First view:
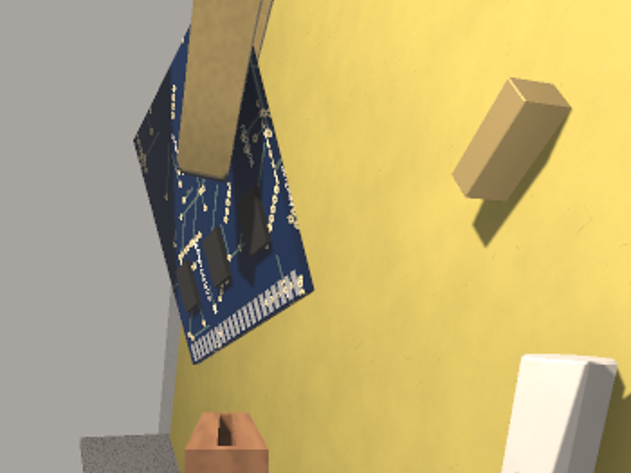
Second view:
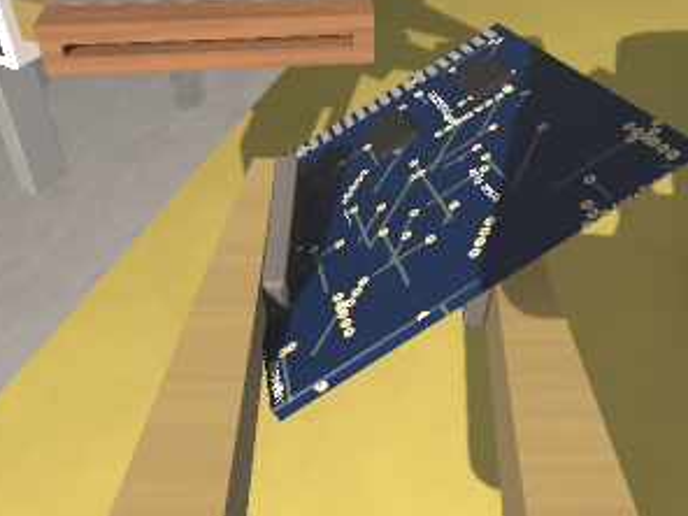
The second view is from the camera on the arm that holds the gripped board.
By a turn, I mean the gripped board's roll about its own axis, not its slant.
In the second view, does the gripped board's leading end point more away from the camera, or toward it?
away
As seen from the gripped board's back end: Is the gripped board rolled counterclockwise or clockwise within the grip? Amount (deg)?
counterclockwise, 30°
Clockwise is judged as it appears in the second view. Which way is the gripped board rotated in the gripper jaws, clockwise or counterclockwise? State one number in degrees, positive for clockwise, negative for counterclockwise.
-30
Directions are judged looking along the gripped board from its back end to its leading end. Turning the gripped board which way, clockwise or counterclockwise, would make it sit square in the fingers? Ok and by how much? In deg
clockwise, 30°
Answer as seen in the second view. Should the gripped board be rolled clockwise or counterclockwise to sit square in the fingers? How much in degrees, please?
clockwise, 30°
